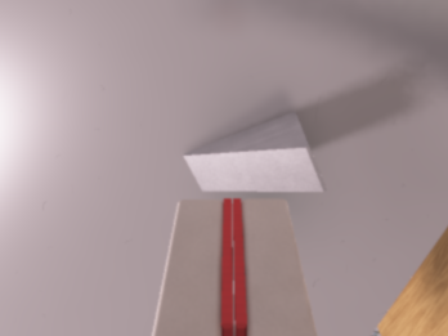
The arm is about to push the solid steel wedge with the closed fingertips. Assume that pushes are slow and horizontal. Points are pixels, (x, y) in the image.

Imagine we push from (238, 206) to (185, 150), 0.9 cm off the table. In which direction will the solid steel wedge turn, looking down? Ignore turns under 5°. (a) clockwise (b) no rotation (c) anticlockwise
a
